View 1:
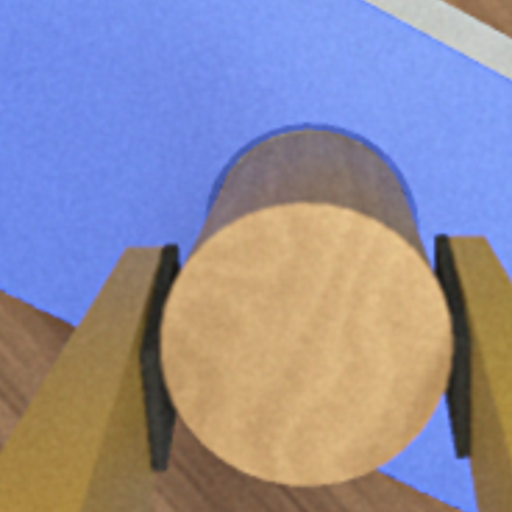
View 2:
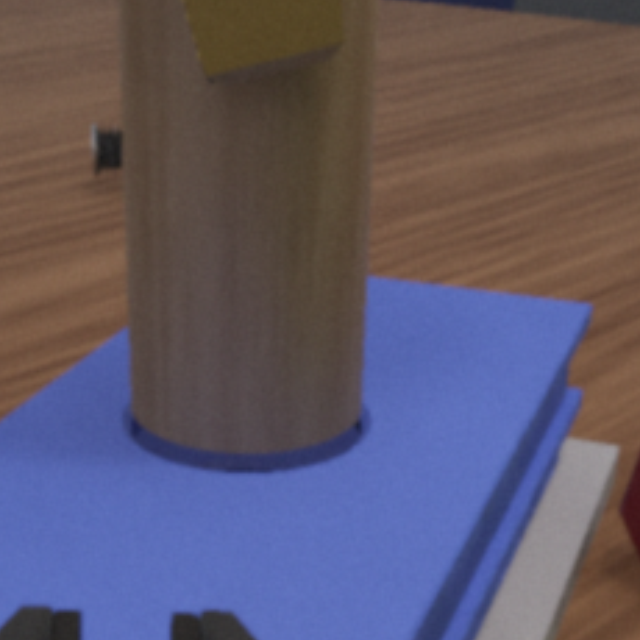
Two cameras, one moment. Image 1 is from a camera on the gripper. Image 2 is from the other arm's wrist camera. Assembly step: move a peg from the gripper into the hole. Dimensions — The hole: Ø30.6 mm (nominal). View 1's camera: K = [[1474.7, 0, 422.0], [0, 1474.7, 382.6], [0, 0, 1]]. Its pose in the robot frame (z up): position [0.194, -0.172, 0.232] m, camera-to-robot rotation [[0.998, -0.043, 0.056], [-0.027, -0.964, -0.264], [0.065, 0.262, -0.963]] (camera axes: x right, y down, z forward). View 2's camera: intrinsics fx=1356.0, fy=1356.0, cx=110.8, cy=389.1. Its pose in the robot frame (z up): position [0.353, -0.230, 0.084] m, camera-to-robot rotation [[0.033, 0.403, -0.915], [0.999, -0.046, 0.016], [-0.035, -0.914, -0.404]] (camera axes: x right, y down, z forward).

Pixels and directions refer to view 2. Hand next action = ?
It's lined up and straight, so push it straight in.
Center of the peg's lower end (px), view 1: [312, 233]
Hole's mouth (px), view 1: [311, 231]
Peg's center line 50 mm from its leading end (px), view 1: [309, 303]
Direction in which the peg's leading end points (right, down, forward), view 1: [-0.06, -0.26, 0.96]
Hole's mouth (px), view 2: [245, 416]
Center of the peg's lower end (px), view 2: [245, 402]
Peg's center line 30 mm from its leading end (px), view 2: [246, 179]
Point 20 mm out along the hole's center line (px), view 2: [246, 272]
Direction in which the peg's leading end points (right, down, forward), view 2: [0.04, 0.91, 0.40]
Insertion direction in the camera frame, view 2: [0.04, 0.91, 0.40]
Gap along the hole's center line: 2.1 mm
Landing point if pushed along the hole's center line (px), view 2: [245, 416]
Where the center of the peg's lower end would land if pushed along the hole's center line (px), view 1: [312, 231]
